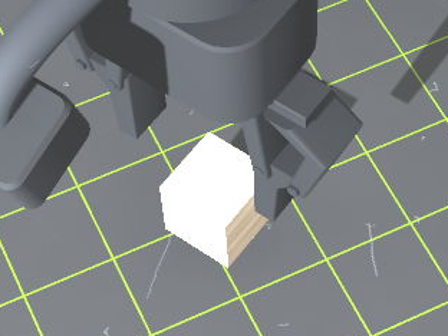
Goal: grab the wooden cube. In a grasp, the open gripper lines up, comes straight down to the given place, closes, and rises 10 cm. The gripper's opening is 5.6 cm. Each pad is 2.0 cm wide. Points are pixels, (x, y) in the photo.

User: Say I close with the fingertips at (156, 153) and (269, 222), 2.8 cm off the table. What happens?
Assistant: It's held firmly, and lifts cleanly.
